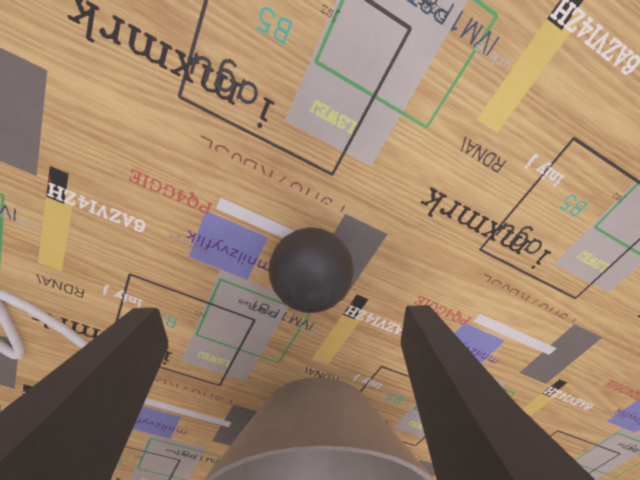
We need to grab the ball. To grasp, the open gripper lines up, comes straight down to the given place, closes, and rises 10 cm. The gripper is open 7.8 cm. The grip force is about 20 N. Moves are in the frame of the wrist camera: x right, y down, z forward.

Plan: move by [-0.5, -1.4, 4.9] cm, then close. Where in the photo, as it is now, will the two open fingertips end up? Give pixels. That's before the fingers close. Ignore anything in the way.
[205, 267] and [364, 266]

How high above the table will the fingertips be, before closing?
3.8 cm

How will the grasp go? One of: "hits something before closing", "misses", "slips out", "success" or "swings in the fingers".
slips out
